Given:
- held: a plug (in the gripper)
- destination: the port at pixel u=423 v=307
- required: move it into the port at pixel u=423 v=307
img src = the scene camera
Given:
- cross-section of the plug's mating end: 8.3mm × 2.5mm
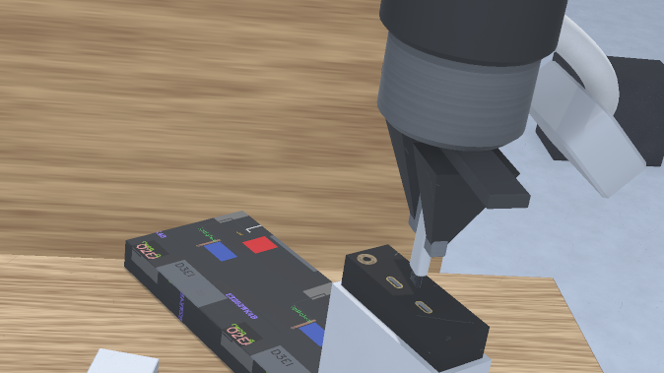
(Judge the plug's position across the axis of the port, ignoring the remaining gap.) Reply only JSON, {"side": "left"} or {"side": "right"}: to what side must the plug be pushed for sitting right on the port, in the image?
{"side": "right"}

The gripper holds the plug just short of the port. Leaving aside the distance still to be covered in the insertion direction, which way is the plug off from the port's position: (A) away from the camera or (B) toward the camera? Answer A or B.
A

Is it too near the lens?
No

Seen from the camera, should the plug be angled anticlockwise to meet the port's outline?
Yes

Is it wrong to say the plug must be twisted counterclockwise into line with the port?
No
